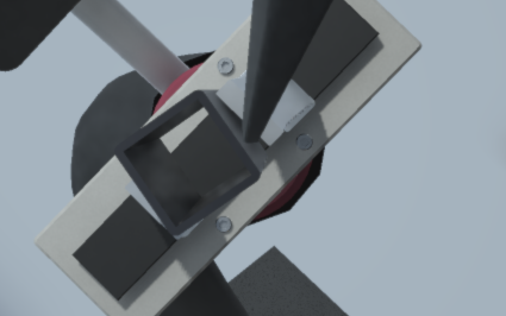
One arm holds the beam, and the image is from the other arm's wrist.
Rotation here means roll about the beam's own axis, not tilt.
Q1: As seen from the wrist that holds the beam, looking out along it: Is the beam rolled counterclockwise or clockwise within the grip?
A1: Counterclockwise

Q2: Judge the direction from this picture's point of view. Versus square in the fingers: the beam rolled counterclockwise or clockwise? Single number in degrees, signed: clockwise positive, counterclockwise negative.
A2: +11

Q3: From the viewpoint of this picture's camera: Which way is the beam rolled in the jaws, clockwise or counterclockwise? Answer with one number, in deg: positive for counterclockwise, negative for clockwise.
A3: -11

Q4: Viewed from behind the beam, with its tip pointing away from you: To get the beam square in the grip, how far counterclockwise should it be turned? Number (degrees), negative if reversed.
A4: -11
